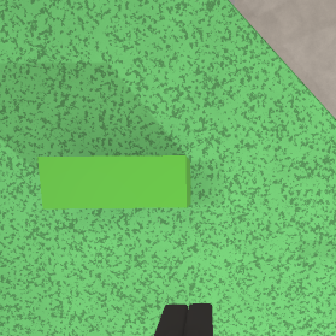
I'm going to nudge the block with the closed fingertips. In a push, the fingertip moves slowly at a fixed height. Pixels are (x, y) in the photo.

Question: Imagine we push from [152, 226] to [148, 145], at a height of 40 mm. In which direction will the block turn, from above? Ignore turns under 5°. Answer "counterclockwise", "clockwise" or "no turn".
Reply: counterclockwise

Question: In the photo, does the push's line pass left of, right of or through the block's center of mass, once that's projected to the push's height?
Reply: Right of it

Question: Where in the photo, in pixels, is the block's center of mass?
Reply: [123, 182]

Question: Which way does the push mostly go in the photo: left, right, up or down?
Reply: up
